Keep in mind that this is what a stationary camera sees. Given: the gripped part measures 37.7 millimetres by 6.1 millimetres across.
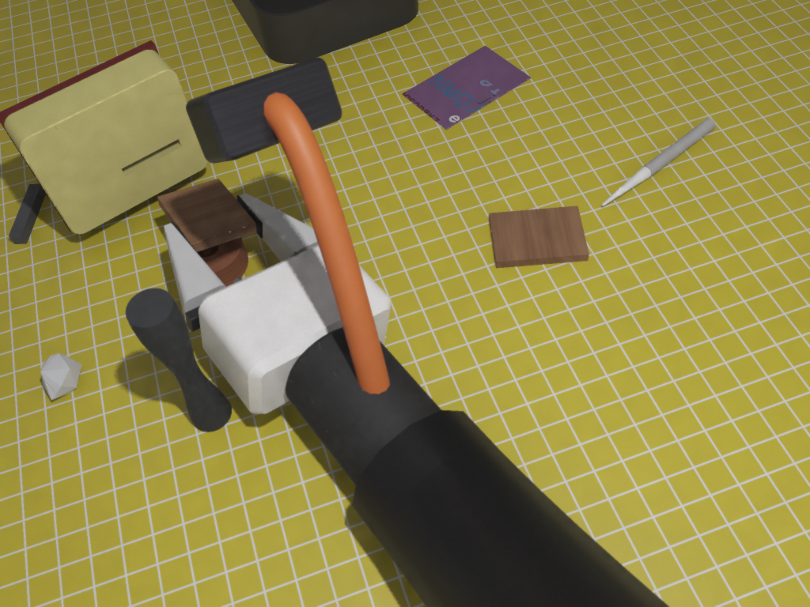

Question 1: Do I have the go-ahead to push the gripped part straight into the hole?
Not yet. Tilt the gripped part's tail end 9° to the far side, pivoting on its leading end. Twist it 12° counterclockwise, as seen from its tail end. Move the gripped part 4.2 mm left and 8.5 mm to the near side. Then slide it straight in.

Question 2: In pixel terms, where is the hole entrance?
[152, 157]

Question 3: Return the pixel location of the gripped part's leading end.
[189, 191]

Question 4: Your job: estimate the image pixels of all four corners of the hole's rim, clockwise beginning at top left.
[121, 168], [178, 139], [181, 147], [125, 176]

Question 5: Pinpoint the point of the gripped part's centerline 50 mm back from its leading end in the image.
[222, 234]

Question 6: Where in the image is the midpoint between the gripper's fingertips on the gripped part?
[206, 215]

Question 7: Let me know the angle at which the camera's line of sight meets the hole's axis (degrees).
41°

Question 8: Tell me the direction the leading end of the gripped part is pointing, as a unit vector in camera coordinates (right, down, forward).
[-0.53, -0.56, 0.63]

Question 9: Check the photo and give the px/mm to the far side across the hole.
1.3

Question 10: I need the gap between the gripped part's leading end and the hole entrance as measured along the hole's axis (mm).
31.9 mm

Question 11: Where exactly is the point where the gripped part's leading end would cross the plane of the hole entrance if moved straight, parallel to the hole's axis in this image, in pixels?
[164, 162]
